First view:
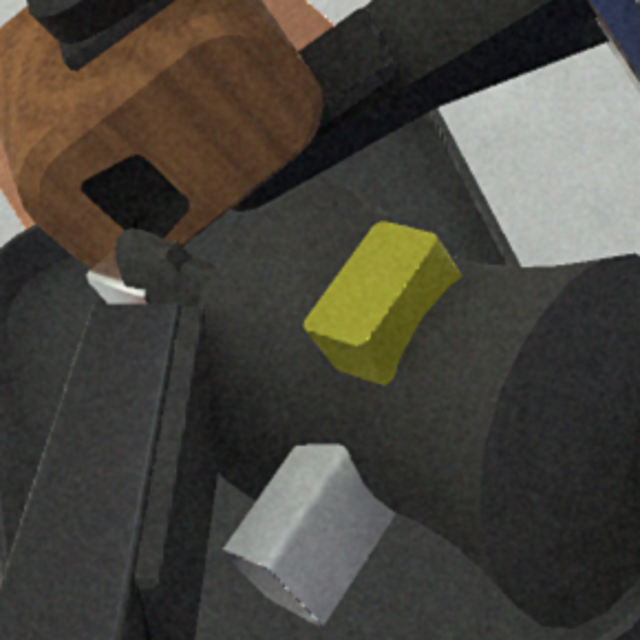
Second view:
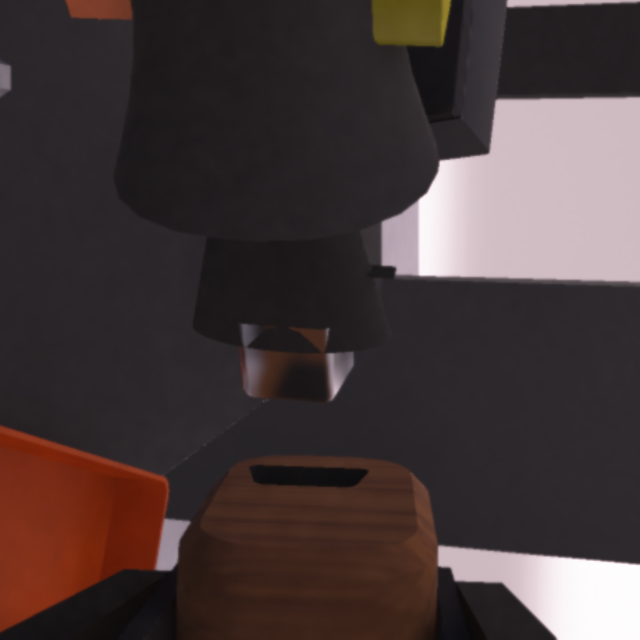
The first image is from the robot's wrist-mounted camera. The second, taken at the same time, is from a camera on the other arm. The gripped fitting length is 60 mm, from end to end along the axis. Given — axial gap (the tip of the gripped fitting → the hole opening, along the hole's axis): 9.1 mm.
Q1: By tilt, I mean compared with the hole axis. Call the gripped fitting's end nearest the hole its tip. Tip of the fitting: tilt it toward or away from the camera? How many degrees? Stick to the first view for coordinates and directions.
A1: Toward, 9°
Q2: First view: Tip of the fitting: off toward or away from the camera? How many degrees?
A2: Away, 9°
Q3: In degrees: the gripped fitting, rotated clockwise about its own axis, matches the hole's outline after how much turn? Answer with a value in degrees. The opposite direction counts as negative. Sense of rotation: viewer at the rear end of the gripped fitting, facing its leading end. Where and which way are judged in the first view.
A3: -7
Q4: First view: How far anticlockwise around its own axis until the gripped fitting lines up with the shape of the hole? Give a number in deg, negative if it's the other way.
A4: 7
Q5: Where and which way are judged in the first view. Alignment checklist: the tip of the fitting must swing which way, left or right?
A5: right
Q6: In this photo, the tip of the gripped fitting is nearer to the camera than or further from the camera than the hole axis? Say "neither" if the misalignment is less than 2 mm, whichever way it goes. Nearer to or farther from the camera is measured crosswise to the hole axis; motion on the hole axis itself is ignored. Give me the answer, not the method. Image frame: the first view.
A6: further
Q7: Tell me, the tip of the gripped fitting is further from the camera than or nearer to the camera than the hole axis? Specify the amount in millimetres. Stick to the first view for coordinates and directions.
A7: further, 3.7 mm
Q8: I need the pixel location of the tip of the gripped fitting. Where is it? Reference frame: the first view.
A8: (135, 287)
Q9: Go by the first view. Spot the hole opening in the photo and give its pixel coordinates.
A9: (140, 199)
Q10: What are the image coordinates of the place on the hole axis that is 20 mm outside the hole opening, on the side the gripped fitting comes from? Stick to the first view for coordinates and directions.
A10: (187, 308)
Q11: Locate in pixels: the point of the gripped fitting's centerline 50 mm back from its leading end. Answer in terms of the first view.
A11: (502, 408)
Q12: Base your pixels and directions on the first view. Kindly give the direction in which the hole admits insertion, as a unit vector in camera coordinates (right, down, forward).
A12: [-0.39, -0.50, 0.77]
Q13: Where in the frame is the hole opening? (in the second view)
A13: (307, 476)
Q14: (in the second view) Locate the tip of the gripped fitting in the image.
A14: (294, 379)
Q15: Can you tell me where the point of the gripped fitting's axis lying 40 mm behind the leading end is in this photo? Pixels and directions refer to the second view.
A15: (269, 22)
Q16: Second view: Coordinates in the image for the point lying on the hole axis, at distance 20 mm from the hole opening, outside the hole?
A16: (312, 283)
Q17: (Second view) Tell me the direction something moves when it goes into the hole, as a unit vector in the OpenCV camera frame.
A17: [-0.03, 1.00, 0.02]
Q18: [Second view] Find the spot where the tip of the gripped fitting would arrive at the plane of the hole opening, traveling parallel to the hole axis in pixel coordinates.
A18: (291, 462)
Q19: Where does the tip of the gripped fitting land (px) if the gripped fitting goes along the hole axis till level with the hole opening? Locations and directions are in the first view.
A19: (115, 239)
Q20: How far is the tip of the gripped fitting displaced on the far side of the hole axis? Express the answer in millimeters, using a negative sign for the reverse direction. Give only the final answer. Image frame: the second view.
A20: 5.2
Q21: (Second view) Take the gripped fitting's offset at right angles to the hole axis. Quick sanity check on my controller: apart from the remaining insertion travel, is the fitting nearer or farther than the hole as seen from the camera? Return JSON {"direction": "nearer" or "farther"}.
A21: {"direction": "farther"}
